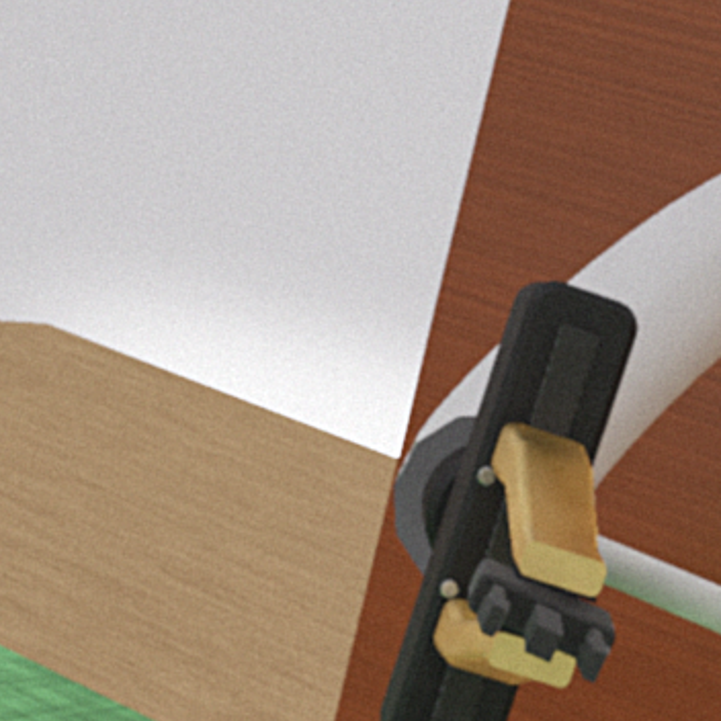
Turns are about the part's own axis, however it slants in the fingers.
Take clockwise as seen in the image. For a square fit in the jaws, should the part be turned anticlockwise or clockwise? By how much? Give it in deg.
anticlockwise, 6°
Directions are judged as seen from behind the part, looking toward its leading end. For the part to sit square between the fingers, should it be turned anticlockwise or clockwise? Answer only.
clockwise
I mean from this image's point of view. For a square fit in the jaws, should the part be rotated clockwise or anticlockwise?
anticlockwise
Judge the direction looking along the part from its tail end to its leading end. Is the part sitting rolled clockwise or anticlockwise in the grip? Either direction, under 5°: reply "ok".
anticlockwise
